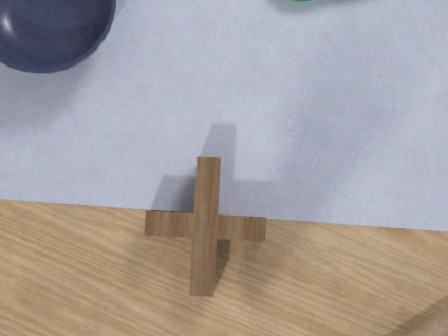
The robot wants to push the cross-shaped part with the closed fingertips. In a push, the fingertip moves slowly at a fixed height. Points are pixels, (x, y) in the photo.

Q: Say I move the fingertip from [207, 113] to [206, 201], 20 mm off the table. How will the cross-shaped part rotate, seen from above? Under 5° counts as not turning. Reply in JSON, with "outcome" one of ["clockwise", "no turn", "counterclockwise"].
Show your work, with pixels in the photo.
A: In the photo, it goes mostly down.
The center of mass is at [205, 225].
The push's line passes through the center of mass.
Pushing down, through the center of mass, slides it with almost no turn.
Answer: {"outcome": "no turn"}
